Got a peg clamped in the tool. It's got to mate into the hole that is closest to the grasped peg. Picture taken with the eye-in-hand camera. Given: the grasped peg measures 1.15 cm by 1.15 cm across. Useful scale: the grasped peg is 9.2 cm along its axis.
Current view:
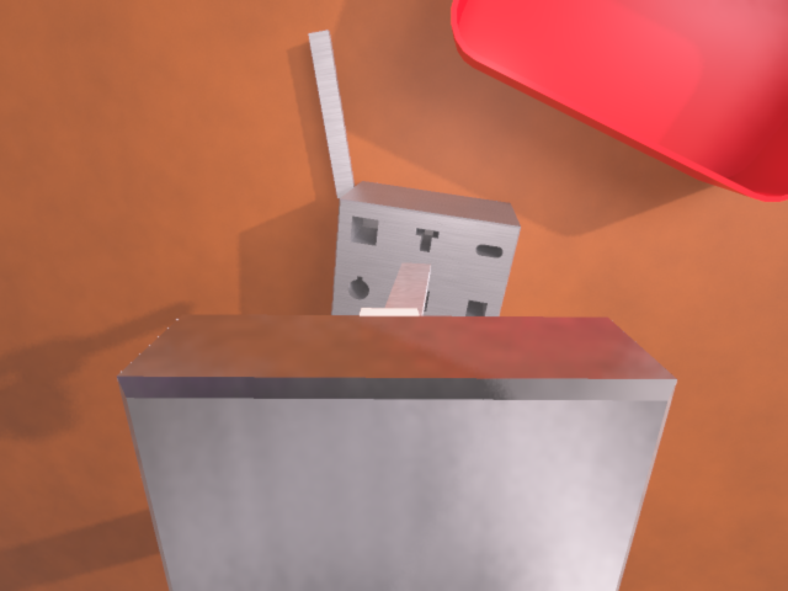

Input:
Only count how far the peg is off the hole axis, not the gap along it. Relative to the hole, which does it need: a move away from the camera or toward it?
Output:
away
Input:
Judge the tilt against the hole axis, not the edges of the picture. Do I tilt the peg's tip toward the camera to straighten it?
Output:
Yes.
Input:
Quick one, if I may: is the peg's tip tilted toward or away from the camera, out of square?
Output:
Away
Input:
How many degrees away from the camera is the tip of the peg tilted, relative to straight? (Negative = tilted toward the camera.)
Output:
2°
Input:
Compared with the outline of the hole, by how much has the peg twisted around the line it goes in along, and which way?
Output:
Anticlockwise, 7°.
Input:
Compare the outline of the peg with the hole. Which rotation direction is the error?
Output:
Counterclockwise
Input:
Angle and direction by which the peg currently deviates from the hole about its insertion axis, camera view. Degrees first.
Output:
7° counterclockwise
